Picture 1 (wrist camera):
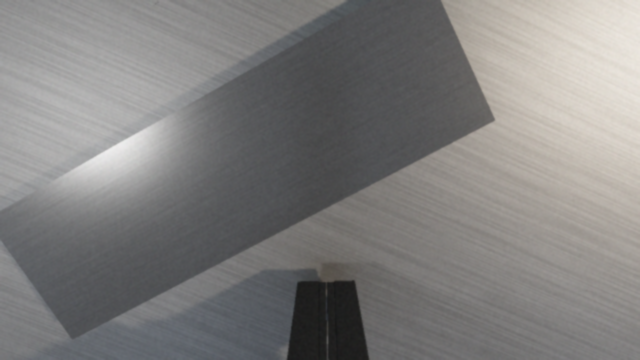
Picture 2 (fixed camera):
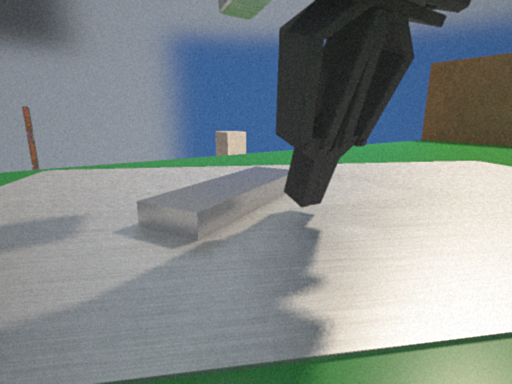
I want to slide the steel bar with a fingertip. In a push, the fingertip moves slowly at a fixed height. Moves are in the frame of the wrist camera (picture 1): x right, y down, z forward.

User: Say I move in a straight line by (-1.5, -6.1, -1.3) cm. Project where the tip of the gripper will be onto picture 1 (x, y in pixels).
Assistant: (273, 97)

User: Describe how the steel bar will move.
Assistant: It slides, and turns counterclockwise by about 35° (seen from above).

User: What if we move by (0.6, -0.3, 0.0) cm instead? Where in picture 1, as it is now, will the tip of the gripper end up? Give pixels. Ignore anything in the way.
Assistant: (344, 294)

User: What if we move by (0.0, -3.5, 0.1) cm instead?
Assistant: (326, 187)
